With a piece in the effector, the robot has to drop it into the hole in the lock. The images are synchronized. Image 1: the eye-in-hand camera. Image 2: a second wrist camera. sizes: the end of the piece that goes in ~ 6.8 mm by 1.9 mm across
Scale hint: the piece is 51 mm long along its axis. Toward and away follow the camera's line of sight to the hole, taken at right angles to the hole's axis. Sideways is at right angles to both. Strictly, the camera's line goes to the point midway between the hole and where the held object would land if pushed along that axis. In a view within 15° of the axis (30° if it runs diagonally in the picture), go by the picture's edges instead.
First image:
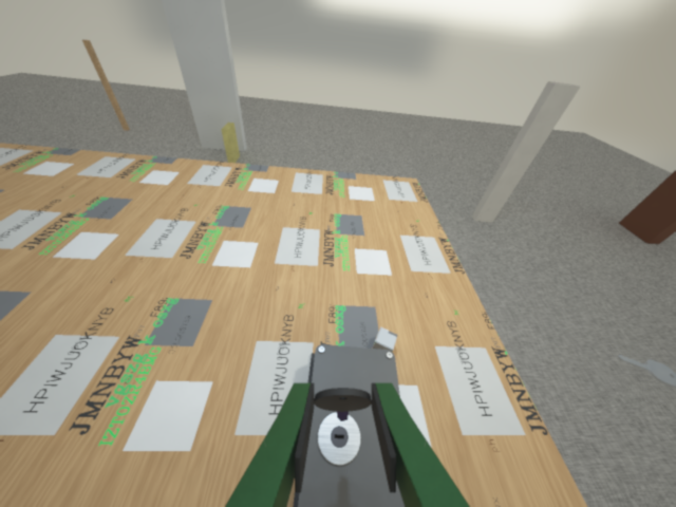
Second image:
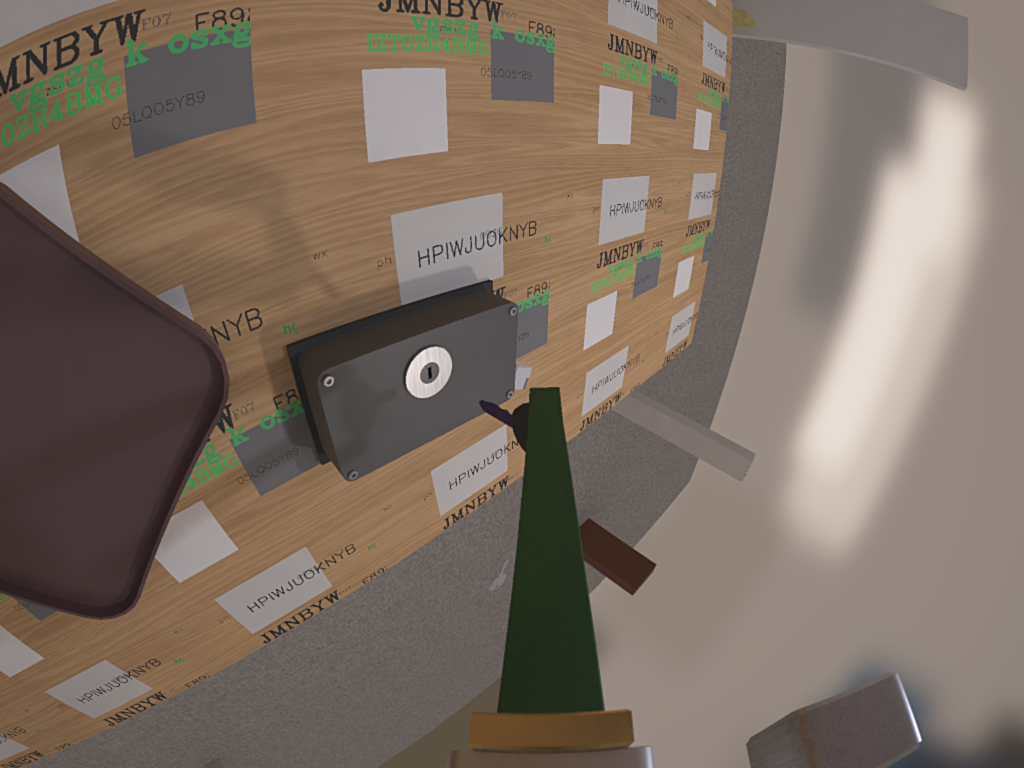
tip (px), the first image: [341, 419]
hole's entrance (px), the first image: [339, 436]
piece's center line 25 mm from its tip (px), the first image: [342, 407]
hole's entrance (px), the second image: [429, 373]
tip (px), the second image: [480, 402]
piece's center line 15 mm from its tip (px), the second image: [501, 414]
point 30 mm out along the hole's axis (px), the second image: [464, 397]
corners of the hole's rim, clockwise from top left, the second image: [427, 368], [431, 366], [432, 377], [428, 379]
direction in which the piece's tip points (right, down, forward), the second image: [-0.69, -0.33, 0.65]
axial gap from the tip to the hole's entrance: 41.5 mm
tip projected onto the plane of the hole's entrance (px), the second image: [430, 367]
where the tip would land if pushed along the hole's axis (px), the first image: [335, 434]
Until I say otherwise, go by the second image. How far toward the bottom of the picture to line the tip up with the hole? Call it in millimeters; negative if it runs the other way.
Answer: 2.6
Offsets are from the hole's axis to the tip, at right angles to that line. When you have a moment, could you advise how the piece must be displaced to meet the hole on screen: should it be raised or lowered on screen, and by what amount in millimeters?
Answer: Lowered, 2.6 mm
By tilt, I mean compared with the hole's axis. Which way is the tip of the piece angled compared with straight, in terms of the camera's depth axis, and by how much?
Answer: Away from the camera, 5°
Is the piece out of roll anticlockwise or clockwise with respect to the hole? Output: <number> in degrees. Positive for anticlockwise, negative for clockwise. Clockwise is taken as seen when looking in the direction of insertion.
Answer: 2
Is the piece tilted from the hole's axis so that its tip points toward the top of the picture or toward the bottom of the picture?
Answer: down
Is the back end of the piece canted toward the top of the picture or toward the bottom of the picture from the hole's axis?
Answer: up
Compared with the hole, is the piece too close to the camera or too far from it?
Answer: Too close
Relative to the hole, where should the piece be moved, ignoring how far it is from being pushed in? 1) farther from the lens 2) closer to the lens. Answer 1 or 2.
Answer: 1
